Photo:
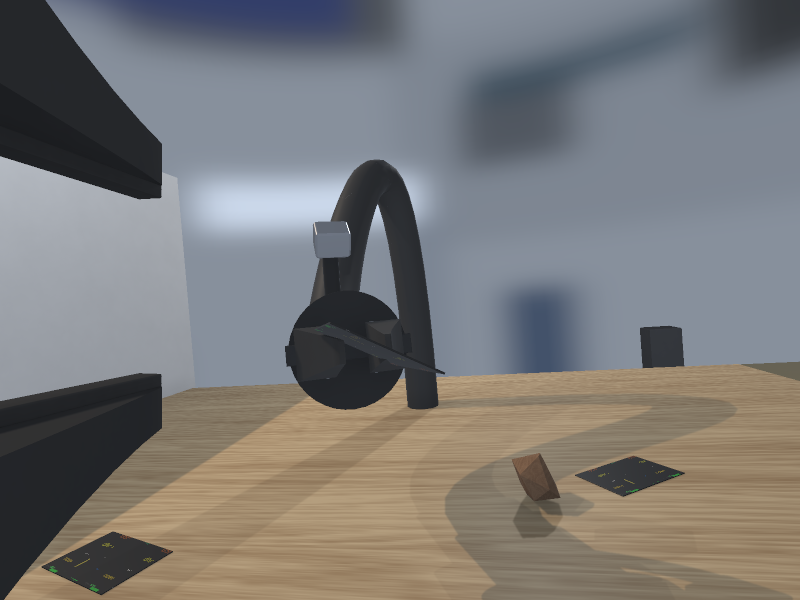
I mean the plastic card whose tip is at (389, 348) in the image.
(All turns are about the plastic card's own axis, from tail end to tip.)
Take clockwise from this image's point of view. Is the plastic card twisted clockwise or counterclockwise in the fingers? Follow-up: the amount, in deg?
clockwise, 29 degrees
